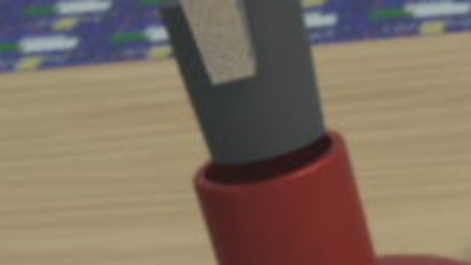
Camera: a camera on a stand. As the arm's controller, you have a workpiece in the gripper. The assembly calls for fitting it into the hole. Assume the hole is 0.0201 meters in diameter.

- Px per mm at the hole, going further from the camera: 2.0
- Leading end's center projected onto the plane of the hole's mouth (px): (271, 153)
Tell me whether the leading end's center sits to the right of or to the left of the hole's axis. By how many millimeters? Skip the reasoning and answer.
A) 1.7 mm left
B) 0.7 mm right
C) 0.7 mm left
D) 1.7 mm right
B
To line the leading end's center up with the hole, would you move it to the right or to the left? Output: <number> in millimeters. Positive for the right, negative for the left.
-0.7
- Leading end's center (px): (268, 143)
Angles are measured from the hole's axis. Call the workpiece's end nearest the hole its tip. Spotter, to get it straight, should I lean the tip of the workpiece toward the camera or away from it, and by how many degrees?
Away from the camera, 4°
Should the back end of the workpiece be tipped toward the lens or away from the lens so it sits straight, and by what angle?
Toward the lens, 4°
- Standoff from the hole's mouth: 1.7 mm
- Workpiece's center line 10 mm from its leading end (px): (251, 80)
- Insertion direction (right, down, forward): [0.24, 0.90, 0.35]
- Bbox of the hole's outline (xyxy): [203, 131, 332, 184]
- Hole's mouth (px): (267, 157)
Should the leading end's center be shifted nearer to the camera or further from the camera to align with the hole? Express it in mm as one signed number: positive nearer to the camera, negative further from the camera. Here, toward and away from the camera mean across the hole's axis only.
1.4
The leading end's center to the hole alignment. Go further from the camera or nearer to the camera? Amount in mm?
1.4 mm nearer
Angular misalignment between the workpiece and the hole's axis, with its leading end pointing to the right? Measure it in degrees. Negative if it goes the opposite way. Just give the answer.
-1
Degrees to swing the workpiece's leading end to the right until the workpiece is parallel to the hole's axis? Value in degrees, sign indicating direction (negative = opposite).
1
